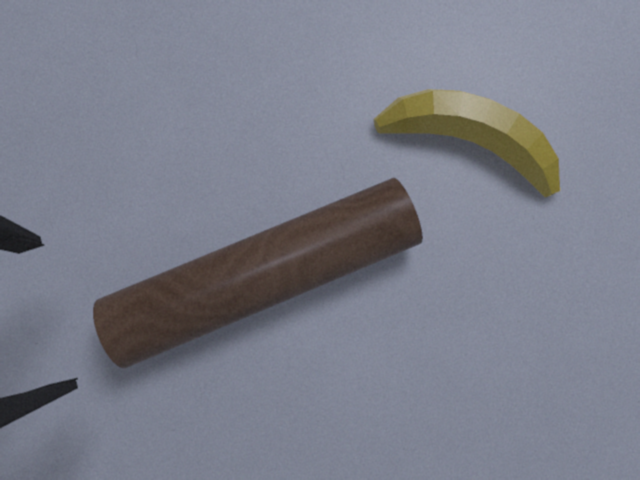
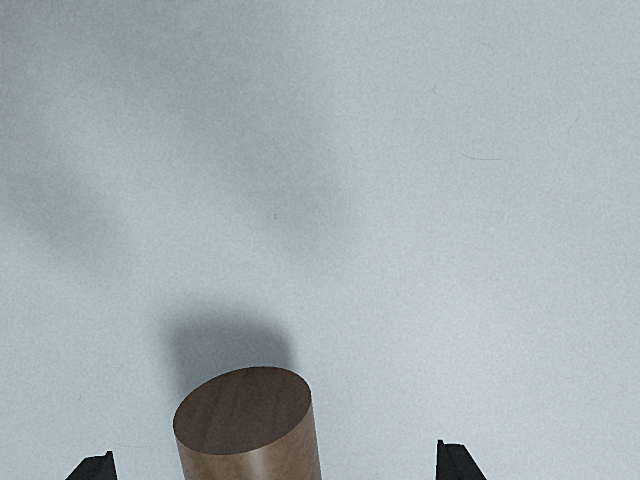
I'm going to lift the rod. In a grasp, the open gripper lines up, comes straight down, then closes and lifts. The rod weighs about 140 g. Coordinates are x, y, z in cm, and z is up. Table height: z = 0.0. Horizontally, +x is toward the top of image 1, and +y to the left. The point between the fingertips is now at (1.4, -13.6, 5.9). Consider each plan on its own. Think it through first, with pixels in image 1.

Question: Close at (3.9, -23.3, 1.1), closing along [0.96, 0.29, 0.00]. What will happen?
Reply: Open fingertips: (250, 218) and (280, 326)
Their height above the table: 1.1 cm
Way in: clear.
The fingers overlap it by 2.9 cm from their tips.
Width at the pads: 4.1 cm
Once gripped, the pads press on it about 5° from head-on.
Weight: about 140 g
Center of mass: (262, 270), 0.1 cm horizontally from the middle of where it's gripped
The pads can hold that.
Answer: It's held firmly, and lifts cleanly.

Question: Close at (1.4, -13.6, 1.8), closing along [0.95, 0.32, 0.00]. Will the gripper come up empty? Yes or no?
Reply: Open fingertips: (73, 260) and (102, 372)
Their height above the table: 1.8 cm
Way in: clear.
Between the pads: nothing. They close 0.4 cm to the side of it.
Answer: Yes
